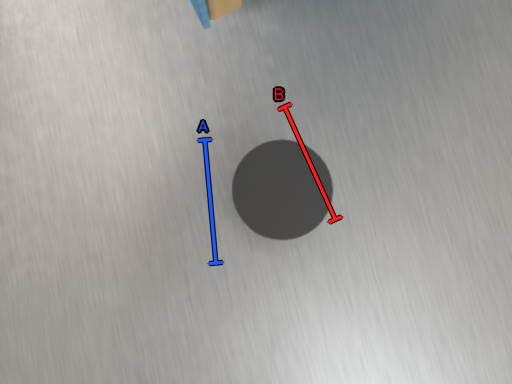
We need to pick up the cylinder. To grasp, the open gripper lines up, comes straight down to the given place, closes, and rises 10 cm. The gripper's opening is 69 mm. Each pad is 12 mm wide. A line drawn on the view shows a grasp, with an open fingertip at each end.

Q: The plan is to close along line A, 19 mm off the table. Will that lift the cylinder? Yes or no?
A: No
